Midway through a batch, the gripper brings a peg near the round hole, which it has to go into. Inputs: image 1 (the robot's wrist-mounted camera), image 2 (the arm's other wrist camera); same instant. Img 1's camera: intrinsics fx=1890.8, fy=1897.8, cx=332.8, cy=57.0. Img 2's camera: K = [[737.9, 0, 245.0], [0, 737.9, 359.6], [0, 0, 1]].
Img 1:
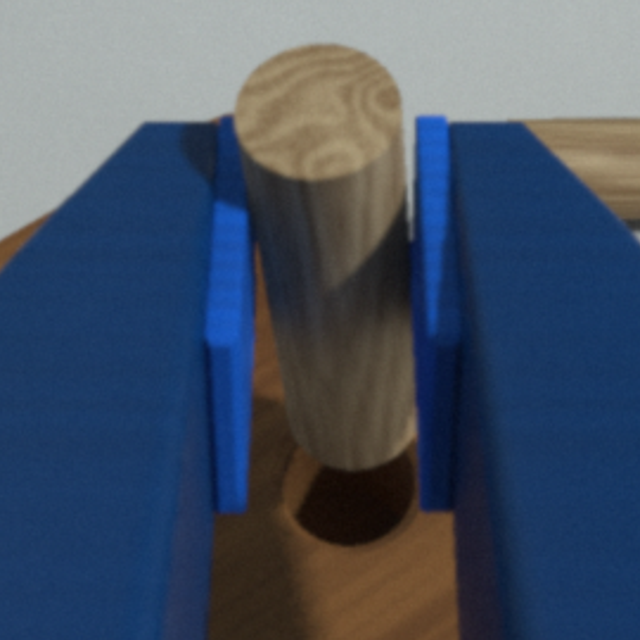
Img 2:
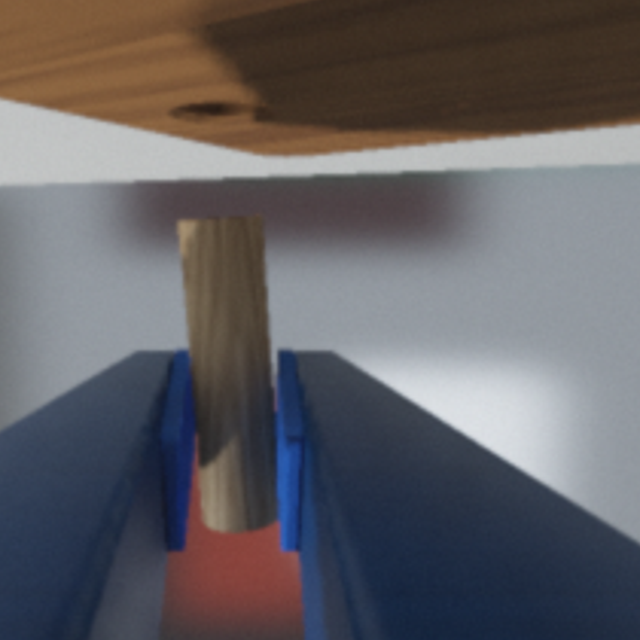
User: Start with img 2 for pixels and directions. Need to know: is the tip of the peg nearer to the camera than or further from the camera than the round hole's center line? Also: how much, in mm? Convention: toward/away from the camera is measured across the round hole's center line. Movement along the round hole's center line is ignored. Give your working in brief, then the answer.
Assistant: Img 2: tip at (220,218), round hole at (222,114)
Img 1: tip at (354,407), round hole at (348,477)
Let g be the gap along the axis, d the offset away from img 2's camera, and s the offset to the right in img 2
s ≈ -0.3 mm
In img 2 it looks 11.6 mm out along the axis: 0.98 g + 0.19 d = 11.6
In img 1 it looks 5.1 mm out along the axis: 0.36 g + 0.93 d + 0.01 s = 5.1
Solving: g = 11.6 mm, d = 1.0 mm
Final answer: further, 1.0 mm

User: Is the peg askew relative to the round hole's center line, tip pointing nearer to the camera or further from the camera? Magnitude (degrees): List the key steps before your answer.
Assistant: If it were straight, the peg would be seen about 86° from end-on
It's seen about 91° from end-on
Its rear end leans 91 - 86 = 5° further from the camera, so its tip points nearer to the camera
Final answer: nearer, 5°

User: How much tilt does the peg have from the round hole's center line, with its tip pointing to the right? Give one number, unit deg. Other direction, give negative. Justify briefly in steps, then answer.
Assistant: Tip at (220,218)
30 mm back along its center line: (238,461)
If it were straight, that would be at (221,467)
The difference has a component of 16.7 px to the right
At about 8.08 px/mm, that's 16.7 / 8.08 = 2.1 mm
Its rear end leans asin(2.1 / 30) = 4° that way, so its tip points to the left
Final answer: -4

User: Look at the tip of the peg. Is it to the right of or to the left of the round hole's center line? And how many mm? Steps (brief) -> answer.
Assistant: Tip at (220,218), round hole at (222,114)
Gap along the axis ≈ 11.6 mm
Pushed straight in, it lands at (220,115)
Its miss has a component of 2.8 px to the left
Scale that way ≈ 8.74 px/mm
Offset = 2.8 / 8.74 = 0.3 mm
Final answer: left, 0.3 mm
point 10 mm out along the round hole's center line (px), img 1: (349,427)
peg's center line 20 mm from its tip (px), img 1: (336,265)
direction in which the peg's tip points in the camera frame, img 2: [-0.07, -0.98, -0.20]
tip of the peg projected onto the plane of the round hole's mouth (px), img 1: (353,466)
